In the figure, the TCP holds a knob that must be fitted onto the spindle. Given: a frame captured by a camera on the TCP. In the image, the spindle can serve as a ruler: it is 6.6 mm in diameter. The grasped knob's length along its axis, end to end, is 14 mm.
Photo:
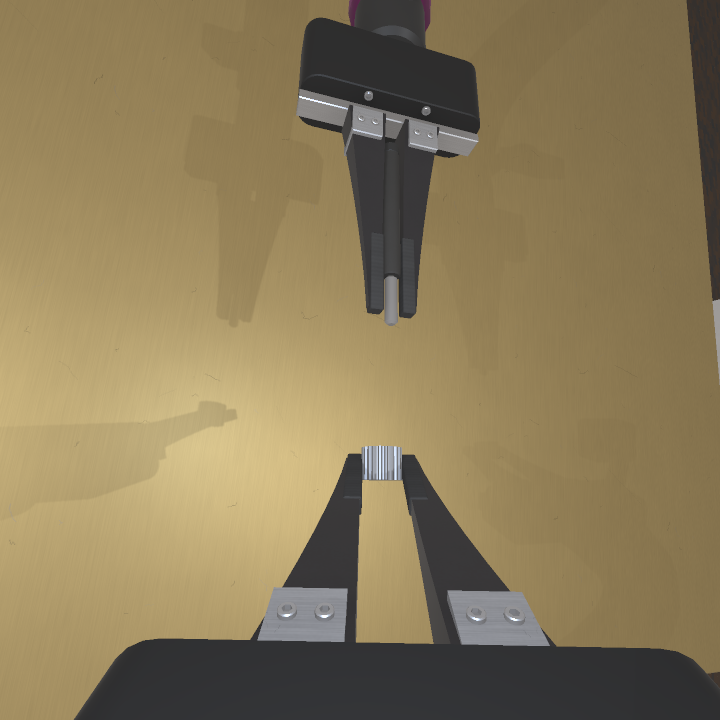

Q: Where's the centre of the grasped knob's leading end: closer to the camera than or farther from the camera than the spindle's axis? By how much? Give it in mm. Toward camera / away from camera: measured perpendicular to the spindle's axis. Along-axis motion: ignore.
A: closer, 2.2 mm
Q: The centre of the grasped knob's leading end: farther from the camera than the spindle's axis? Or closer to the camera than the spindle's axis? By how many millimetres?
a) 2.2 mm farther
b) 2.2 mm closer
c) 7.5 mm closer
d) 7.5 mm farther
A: b
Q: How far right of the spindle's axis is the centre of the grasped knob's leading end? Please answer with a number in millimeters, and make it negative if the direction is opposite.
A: -4.6
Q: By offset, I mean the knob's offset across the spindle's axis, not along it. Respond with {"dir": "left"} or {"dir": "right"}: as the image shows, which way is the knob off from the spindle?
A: {"dir": "left"}
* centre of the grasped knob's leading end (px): (381, 447)
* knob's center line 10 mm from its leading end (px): (381, 470)
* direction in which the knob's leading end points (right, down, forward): [0.02, -0.96, 0.29]
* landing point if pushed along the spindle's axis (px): (381, 322)
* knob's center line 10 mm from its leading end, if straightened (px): (381, 470)
